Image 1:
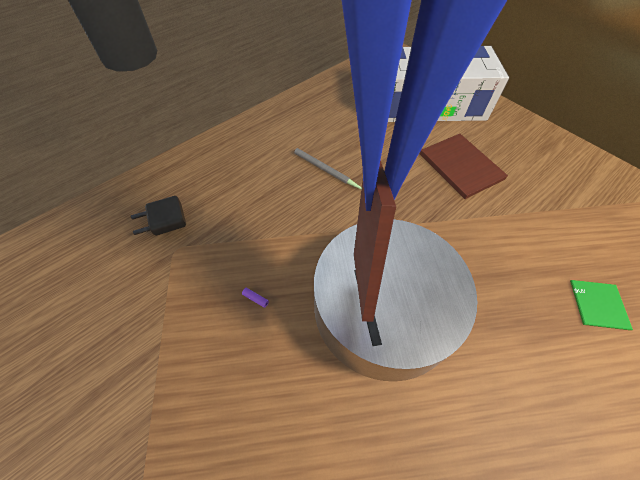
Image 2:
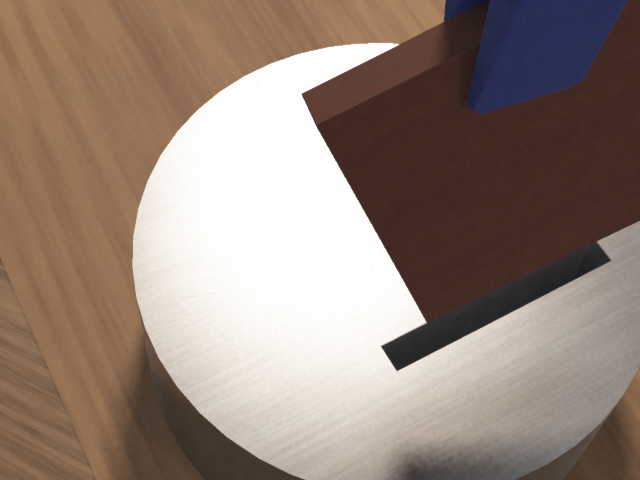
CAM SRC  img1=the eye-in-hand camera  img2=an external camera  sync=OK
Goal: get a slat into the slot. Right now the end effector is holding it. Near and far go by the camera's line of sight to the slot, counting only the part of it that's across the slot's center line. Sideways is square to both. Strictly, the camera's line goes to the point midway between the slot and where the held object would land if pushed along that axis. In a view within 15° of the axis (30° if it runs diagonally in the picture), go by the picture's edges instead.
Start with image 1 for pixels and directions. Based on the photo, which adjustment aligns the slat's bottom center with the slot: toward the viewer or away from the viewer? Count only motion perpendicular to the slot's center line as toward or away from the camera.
away

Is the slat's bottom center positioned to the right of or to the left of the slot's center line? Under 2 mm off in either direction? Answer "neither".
left

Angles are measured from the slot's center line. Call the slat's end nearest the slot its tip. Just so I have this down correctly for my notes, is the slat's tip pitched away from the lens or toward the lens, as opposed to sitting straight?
Toward

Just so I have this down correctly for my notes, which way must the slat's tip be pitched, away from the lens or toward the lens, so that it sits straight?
Away

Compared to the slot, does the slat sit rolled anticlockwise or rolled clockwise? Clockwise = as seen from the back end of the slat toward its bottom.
clockwise

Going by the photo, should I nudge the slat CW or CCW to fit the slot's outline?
Nudge it 9° CCW.

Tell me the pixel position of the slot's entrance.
(367, 305)

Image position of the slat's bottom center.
(362, 284)

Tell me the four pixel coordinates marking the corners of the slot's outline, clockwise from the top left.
(354, 270), (362, 268), (382, 344), (372, 346)

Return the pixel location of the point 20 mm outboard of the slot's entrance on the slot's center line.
(371, 293)

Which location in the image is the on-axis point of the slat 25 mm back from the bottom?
(367, 253)

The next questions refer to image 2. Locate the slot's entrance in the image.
(499, 301)

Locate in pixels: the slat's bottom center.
(555, 245)

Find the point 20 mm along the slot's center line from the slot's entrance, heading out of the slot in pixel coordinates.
(517, 256)

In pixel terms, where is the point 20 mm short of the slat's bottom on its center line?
(543, 198)

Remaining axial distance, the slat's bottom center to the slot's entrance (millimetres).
35.8 mm

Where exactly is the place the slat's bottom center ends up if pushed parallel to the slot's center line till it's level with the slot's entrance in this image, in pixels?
(517, 329)

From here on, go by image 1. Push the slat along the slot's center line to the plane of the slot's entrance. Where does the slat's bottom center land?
(356, 306)

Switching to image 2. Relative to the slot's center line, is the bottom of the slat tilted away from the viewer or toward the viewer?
away

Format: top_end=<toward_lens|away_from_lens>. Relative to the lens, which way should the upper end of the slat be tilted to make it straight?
top_end=away_from_lens
